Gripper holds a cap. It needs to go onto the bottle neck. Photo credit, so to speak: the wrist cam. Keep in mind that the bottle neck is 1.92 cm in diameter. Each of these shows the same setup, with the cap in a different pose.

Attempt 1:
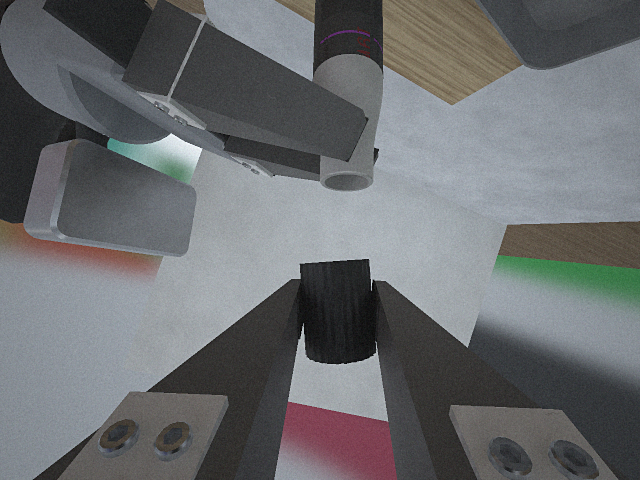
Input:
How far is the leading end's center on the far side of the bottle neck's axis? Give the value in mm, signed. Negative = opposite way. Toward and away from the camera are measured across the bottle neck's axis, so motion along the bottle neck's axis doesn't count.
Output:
2

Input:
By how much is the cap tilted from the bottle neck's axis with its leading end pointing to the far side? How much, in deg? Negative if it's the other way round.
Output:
-5
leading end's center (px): [334, 261]
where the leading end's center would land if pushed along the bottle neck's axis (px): [335, 185]

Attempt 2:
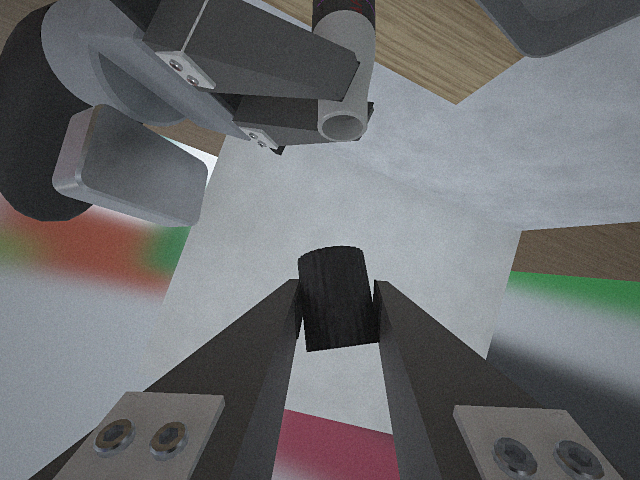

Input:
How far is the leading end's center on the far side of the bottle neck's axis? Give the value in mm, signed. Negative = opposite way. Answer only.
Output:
6

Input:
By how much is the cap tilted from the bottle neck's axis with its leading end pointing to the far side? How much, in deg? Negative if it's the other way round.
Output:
8
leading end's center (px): [330, 257]
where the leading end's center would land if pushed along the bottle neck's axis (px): [332, 137]

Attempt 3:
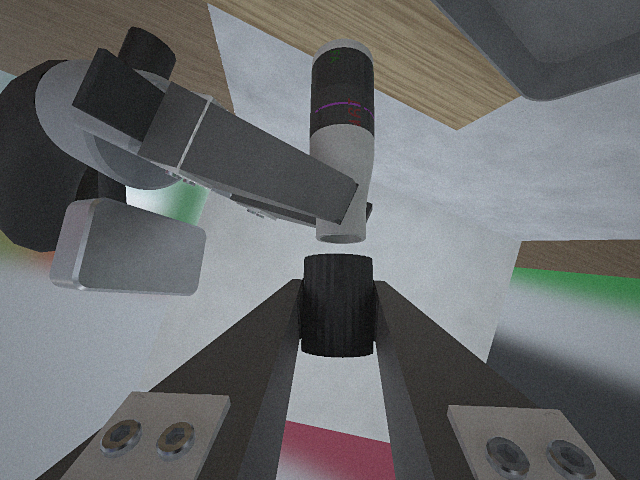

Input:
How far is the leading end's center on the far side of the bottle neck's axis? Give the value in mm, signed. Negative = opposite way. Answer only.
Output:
-5

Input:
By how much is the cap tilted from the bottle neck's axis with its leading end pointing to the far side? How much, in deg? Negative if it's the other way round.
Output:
0
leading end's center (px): [338, 259]
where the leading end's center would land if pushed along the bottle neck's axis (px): [338, 236]

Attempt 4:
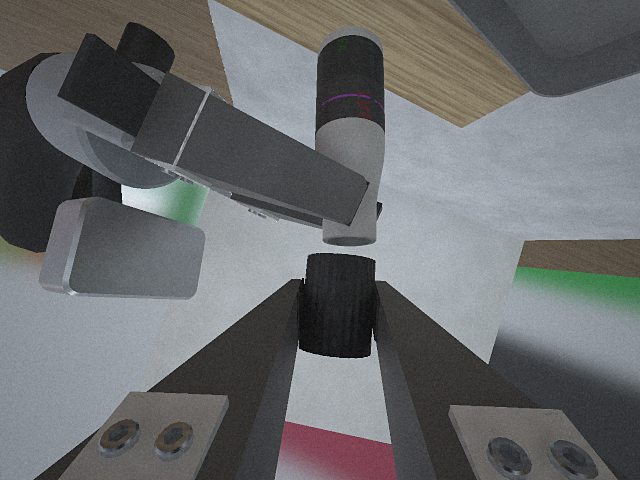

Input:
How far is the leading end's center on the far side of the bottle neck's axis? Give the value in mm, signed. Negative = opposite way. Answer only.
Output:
2

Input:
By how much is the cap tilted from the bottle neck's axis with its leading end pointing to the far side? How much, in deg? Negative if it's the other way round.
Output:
1
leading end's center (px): [341, 259]
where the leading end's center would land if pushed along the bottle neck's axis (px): [341, 242]

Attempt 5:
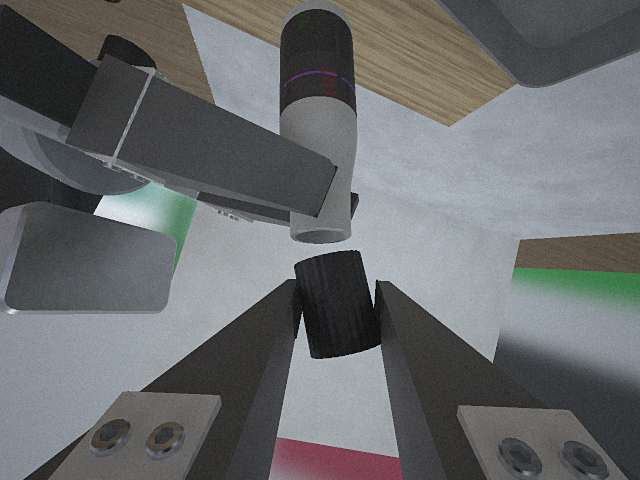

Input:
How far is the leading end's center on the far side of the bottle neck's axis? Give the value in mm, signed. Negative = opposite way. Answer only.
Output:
15

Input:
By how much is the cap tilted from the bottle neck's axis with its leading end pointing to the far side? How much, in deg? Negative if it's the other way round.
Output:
0
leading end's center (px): [327, 259]
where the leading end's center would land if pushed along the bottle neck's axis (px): [326, 247]

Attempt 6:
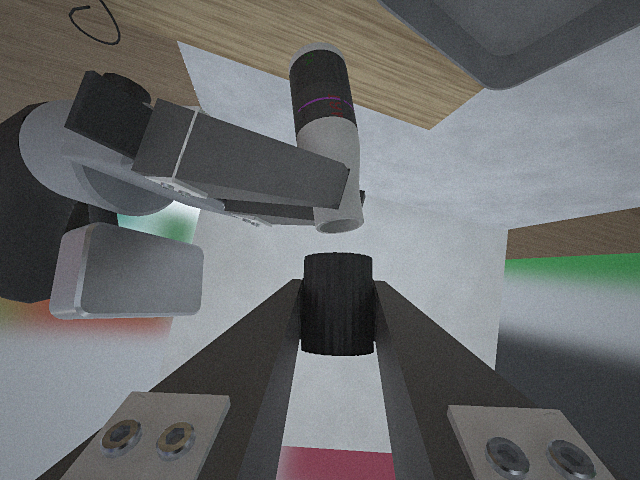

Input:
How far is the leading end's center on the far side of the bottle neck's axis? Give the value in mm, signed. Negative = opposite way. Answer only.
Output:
-5

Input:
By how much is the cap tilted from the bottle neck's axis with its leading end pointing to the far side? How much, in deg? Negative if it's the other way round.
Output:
-2
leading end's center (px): [338, 258]
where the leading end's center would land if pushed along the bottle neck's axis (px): [333, 223]

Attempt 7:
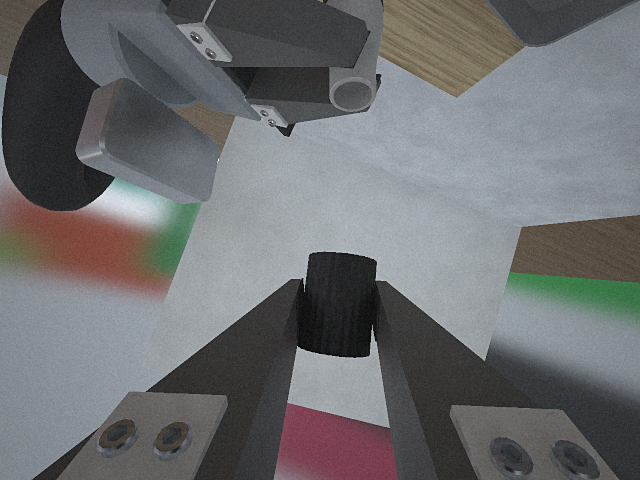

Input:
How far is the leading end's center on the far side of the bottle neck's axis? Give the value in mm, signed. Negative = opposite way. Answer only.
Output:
1

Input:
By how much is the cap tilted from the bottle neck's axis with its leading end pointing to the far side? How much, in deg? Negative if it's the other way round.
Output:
0
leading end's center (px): [342, 259]
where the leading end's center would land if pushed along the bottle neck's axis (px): [343, 97]

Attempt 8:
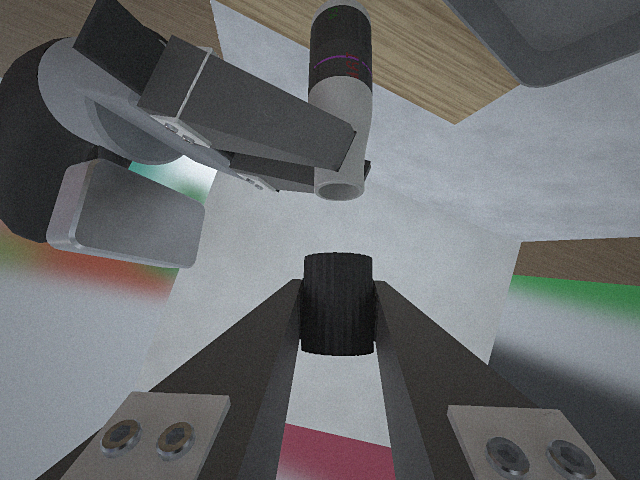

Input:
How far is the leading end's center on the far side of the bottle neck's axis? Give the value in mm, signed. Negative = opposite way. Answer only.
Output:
0

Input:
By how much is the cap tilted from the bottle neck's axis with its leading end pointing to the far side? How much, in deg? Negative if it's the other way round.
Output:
0
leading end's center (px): [338, 258]
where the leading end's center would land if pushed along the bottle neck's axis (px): [338, 192]
